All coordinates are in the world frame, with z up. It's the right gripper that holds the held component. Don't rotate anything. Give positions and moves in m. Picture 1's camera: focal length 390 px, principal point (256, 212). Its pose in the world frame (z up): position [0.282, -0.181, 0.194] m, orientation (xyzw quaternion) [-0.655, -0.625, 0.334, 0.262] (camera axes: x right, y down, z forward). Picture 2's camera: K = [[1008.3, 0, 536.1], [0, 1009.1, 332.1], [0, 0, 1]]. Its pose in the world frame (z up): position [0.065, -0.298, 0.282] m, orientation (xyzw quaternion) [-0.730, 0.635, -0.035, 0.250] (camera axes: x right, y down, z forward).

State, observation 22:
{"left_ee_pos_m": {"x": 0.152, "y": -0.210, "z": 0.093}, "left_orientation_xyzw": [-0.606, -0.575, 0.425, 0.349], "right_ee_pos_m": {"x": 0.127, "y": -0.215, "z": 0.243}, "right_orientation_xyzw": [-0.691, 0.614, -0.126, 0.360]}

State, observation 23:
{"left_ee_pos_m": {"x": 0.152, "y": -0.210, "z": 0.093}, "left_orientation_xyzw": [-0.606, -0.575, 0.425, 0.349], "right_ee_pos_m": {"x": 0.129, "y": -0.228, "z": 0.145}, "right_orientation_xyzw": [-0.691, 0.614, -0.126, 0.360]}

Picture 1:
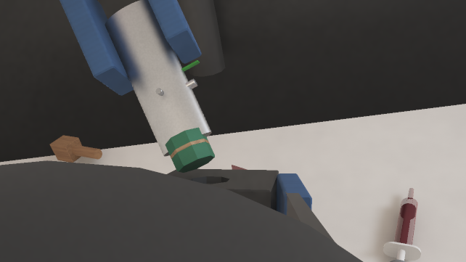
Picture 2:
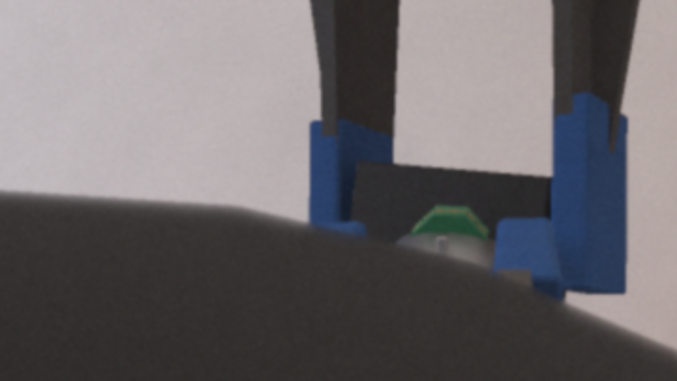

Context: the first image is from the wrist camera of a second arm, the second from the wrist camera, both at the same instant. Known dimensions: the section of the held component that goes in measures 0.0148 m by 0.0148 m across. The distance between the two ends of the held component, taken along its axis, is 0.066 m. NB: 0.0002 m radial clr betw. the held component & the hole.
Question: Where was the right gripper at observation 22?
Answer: {"x": 0.127, "y": -0.215, "z": 0.243}
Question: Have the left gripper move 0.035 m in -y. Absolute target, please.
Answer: {"x": 0.152, "y": -0.245, "z": 0.093}
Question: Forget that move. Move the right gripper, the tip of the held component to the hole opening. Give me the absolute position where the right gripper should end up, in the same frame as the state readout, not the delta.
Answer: {"x": 0.131, "y": -0.224, "z": 0.139}
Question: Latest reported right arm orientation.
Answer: [-0.691, 0.614, -0.126, 0.360]
